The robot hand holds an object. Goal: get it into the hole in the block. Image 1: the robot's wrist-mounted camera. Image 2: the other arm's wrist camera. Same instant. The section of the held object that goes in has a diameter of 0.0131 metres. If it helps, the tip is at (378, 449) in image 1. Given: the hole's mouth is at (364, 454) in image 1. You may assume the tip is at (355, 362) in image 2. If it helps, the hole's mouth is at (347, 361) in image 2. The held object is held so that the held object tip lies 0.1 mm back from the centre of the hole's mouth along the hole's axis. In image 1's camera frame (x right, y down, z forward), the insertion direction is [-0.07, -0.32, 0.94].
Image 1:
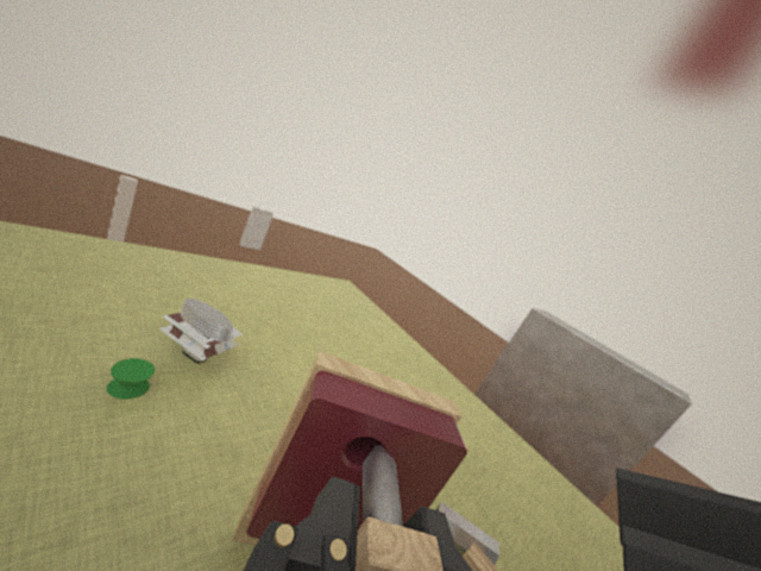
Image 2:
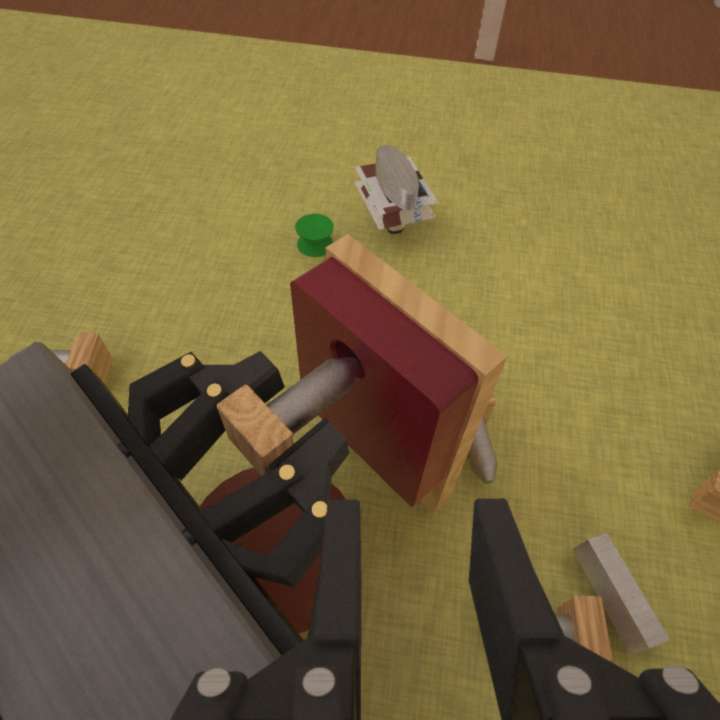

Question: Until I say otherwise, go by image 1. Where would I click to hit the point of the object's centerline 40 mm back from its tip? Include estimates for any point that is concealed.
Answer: (385, 562)
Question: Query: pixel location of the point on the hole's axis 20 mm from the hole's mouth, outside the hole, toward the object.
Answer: (365, 500)
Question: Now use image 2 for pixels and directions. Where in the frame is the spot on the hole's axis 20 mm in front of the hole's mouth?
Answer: (304, 393)
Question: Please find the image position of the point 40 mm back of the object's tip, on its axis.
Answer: (264, 431)
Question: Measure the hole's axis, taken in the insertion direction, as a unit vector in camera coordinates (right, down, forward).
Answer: [0.73, -0.55, 0.41]
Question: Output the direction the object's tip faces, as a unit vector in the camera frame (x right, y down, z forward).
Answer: [0.73, -0.55, 0.39]
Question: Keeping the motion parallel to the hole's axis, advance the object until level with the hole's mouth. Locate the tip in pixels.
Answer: (356, 362)
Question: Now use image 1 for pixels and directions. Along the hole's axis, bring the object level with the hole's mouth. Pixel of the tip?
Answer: (378, 449)
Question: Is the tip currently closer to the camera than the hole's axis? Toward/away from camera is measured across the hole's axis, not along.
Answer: yes
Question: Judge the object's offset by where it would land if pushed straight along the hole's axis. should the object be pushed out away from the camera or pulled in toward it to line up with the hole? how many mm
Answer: pushed out away from the camera, 1.9 mm
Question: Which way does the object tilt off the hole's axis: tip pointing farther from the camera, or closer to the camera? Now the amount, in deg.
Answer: closer, 1°
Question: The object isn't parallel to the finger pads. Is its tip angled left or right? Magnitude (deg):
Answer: 0°
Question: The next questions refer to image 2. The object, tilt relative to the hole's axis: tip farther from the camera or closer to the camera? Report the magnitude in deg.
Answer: closer, 1°
